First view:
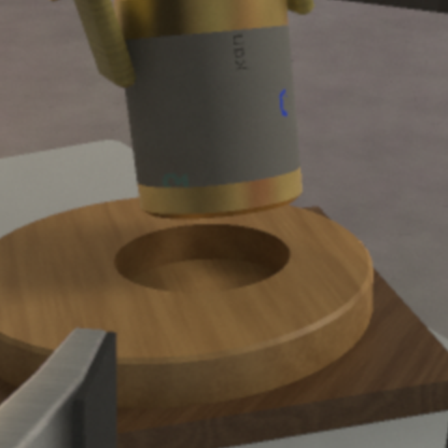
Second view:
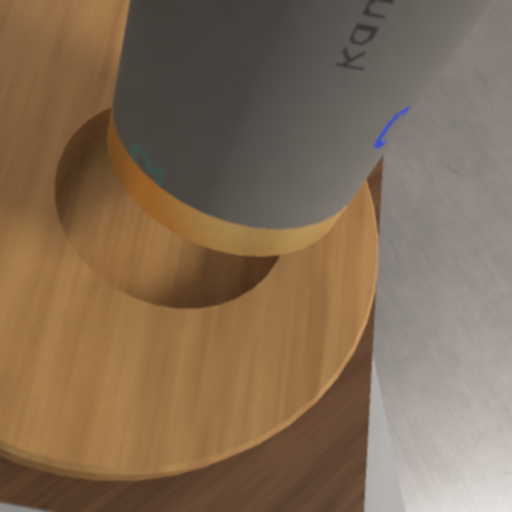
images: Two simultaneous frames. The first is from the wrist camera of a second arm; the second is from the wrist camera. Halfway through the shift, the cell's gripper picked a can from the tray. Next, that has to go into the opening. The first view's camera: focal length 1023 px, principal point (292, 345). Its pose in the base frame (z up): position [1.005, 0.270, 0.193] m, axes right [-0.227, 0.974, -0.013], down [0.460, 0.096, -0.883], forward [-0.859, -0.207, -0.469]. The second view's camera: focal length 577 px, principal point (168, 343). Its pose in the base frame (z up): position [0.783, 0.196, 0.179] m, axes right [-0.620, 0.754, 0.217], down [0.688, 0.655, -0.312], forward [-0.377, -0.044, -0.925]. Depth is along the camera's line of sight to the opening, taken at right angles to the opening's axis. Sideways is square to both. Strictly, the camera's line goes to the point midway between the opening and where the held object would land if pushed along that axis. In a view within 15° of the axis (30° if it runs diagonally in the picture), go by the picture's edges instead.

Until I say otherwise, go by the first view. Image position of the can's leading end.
(222, 203)
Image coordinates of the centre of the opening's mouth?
(202, 255)
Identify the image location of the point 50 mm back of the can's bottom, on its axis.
(205, 46)
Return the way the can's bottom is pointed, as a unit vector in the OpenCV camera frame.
[0.09, 0.95, 0.30]
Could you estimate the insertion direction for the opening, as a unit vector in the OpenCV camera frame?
[0.01, 0.88, 0.47]
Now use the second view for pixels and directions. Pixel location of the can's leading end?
(226, 164)
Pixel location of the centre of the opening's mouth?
(176, 197)
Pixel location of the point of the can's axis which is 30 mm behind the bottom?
(279, 37)
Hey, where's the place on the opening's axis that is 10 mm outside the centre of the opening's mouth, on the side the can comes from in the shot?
(186, 174)
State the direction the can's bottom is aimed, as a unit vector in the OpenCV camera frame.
[-0.23, 0.49, 0.84]
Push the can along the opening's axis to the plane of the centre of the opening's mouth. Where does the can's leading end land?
(204, 207)
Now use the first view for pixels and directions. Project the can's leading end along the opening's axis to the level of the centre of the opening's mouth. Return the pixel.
(224, 253)
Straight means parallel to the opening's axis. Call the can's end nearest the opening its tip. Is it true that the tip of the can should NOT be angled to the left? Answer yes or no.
no
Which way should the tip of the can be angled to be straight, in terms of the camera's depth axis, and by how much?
Away from the camera, 11°
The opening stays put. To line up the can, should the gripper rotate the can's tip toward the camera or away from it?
Rotate the tip 11° away from the camera.
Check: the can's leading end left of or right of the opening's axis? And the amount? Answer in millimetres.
Right, 7.4 mm
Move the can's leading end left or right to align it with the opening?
Left
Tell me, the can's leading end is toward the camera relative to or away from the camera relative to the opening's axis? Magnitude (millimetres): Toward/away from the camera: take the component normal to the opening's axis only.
Away, 1.0 mm
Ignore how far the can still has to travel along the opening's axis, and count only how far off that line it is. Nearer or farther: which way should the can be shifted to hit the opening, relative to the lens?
Nearer
